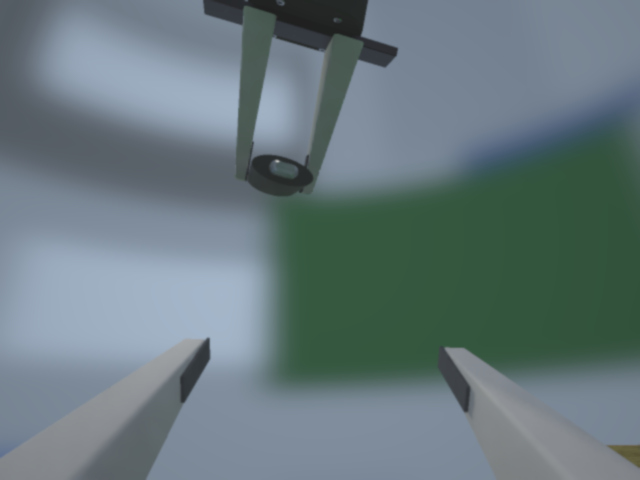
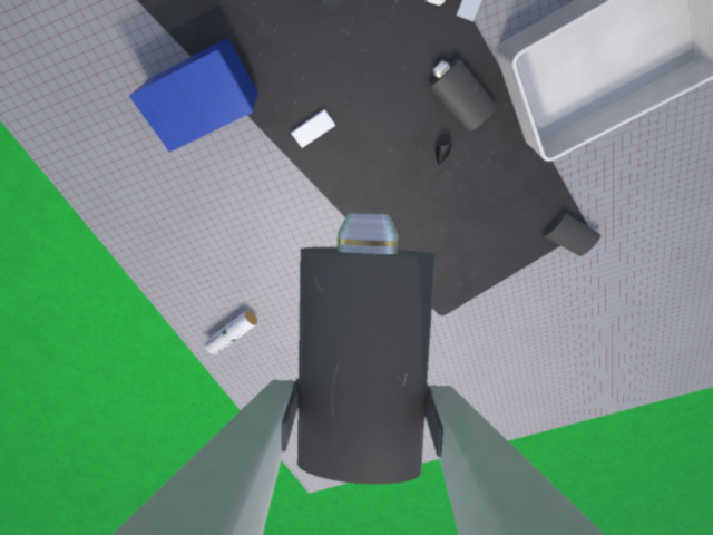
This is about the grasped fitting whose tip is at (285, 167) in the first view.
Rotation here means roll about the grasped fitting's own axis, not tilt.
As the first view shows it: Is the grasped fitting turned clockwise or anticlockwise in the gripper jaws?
Clockwise

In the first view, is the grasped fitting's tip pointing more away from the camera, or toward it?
Toward

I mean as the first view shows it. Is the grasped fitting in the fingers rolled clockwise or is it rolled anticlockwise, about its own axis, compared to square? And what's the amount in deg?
Clockwise, 4 degrees

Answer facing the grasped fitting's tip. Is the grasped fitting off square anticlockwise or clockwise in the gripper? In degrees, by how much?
Clockwise, 4 degrees

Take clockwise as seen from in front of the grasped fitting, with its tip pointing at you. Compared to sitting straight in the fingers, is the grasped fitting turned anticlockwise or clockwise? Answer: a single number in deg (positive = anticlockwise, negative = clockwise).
-4
